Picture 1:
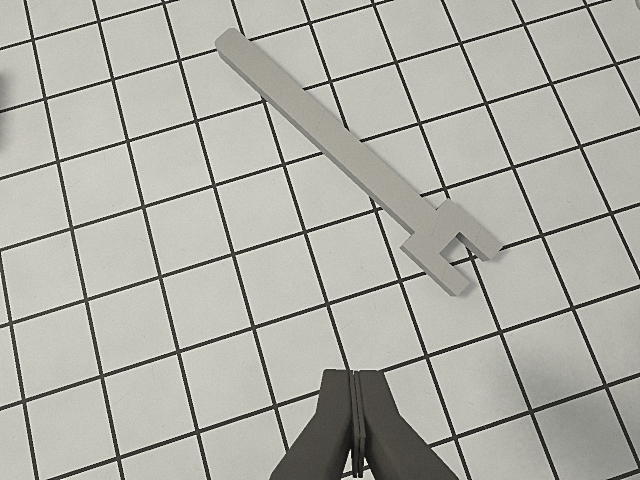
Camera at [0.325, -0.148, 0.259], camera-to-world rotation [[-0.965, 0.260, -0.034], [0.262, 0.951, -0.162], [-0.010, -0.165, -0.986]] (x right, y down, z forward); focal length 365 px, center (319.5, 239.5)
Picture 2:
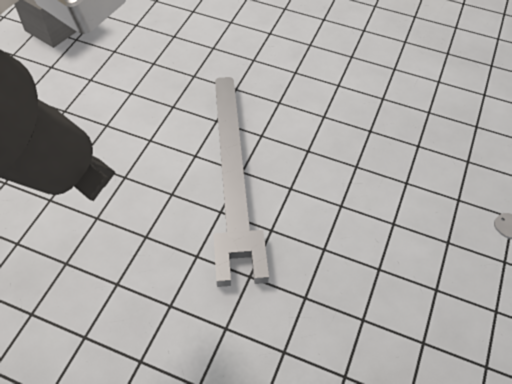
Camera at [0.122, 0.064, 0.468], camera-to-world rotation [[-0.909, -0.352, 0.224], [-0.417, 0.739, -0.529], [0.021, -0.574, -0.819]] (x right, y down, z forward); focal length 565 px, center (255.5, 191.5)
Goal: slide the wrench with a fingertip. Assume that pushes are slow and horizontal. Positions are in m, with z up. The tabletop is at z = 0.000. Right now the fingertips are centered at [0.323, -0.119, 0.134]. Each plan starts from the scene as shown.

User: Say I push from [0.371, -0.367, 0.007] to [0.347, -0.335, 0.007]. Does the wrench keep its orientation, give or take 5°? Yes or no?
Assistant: Yes

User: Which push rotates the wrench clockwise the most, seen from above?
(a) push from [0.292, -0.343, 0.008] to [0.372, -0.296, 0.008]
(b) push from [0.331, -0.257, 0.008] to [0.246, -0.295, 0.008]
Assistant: (b)

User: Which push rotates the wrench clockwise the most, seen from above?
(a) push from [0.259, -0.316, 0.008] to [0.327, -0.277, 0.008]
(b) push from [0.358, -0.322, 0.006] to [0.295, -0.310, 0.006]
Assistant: (b)

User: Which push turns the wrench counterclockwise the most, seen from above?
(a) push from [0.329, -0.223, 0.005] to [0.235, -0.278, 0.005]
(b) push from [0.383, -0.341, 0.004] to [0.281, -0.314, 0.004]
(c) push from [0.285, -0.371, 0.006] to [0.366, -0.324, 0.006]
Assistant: (c)
